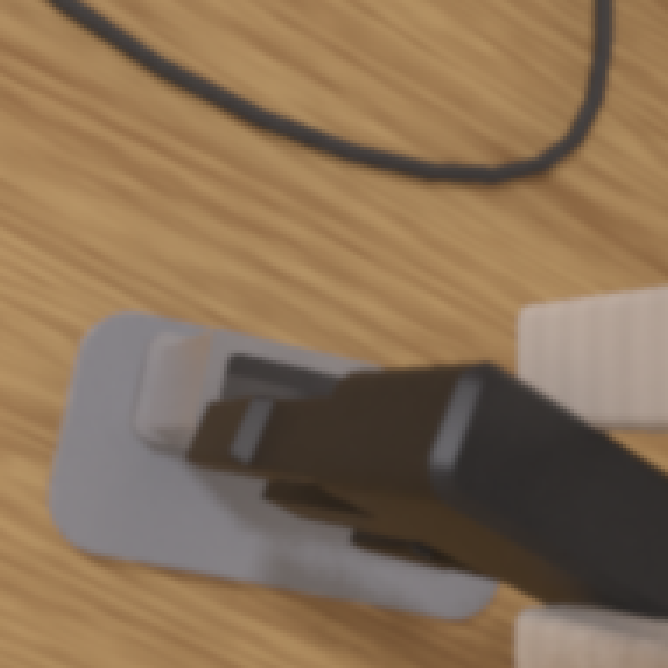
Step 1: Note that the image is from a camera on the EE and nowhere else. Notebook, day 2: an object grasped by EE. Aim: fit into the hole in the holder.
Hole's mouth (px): [335, 407]
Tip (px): [290, 478]
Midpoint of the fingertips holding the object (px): [556, 517]
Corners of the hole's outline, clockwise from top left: [228, 350], [448, 400], [437, 463], [215, 415]
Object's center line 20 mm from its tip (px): [398, 491]
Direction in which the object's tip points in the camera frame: [-0.38, 0.04, 0.92]
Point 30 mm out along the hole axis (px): [456, 407]
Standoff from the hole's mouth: 8.9 mm
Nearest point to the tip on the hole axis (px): [364, 407]
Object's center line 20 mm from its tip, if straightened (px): [362, 493]
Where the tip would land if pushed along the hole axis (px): [266, 473]
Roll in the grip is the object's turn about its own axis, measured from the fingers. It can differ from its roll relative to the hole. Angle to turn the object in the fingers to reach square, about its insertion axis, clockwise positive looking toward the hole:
-24°
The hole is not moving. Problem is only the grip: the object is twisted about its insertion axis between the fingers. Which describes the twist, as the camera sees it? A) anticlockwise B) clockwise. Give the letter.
B
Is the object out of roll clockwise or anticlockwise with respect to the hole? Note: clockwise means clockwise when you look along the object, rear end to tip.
Clockwise
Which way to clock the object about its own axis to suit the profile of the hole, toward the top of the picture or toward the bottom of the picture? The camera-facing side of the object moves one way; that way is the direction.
Down
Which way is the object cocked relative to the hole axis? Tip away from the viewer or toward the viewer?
Toward
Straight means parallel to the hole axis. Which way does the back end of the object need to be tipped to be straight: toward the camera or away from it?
The back end needs to be tipped toward the camera.
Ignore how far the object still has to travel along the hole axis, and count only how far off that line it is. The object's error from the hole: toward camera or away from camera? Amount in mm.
Toward camera, 8.7 mm.
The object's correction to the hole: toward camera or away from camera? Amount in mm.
Away from camera, 8.7 mm.
